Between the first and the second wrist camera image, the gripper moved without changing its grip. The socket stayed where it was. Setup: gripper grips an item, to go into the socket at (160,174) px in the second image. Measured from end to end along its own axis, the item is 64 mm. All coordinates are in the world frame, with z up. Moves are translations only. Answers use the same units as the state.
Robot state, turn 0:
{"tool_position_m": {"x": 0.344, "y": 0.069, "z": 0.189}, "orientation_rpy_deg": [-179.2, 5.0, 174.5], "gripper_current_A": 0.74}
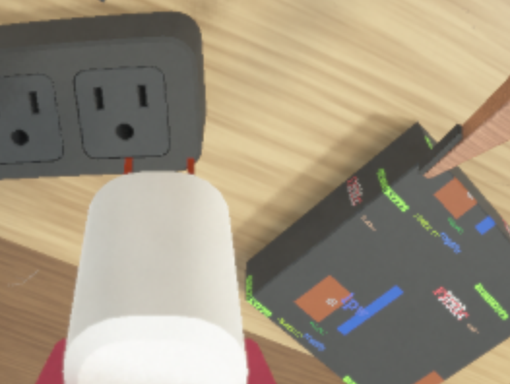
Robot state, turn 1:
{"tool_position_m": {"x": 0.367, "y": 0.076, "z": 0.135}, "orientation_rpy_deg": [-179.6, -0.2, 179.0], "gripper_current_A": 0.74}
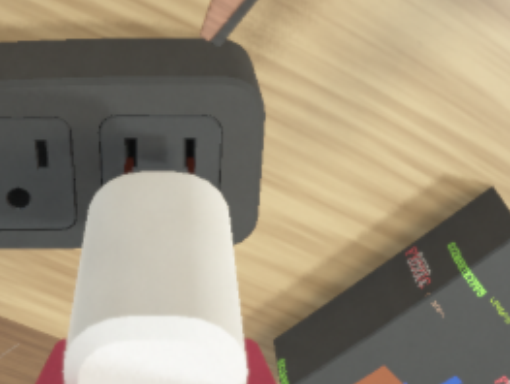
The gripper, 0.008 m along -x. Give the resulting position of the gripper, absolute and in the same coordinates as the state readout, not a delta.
{"x": 0.359, "y": 0.076, "z": 0.135}
